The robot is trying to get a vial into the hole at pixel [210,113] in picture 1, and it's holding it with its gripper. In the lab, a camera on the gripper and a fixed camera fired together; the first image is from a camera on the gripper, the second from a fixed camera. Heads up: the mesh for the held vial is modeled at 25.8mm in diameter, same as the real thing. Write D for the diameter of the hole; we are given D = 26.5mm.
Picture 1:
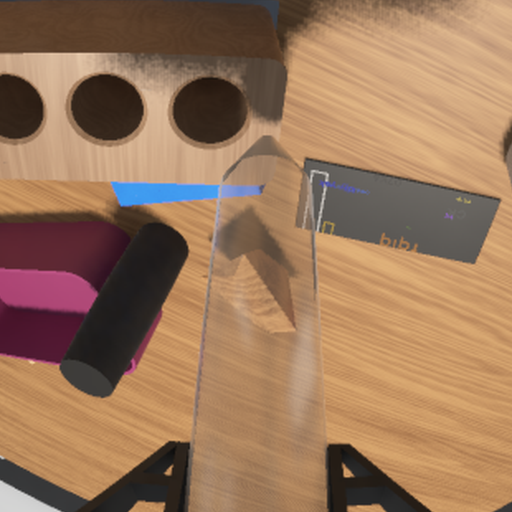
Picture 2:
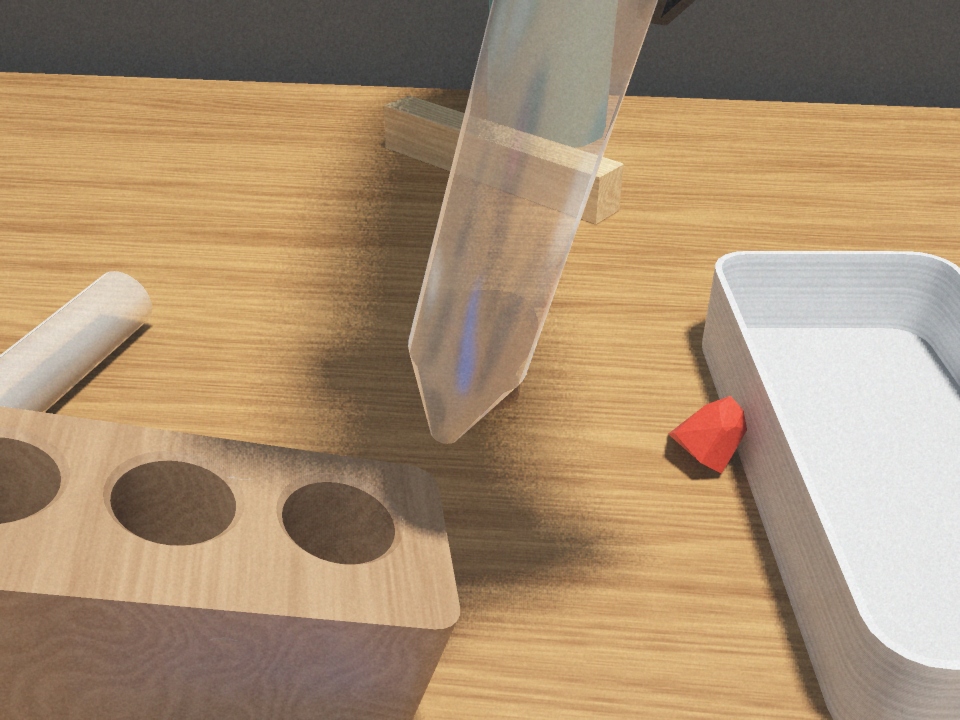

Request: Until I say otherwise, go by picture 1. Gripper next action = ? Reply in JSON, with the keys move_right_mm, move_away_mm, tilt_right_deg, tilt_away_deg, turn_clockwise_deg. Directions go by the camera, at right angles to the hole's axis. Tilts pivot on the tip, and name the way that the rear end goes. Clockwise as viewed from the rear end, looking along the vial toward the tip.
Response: {"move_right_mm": -18.1, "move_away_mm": 1.5, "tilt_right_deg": 6, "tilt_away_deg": -4, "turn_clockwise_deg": 0}
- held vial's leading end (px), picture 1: (267, 143)
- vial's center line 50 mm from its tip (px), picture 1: (263, 265)
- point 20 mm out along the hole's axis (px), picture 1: (209, 143)
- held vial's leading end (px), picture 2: (444, 433)
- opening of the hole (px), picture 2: (341, 516)
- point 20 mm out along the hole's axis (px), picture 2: (362, 450)
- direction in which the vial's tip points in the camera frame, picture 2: [-0.24, 0.77, 0.60]
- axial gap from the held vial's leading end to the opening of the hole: 25.2 mm
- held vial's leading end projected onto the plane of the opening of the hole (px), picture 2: (413, 514)
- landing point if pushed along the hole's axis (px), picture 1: (261, 106)
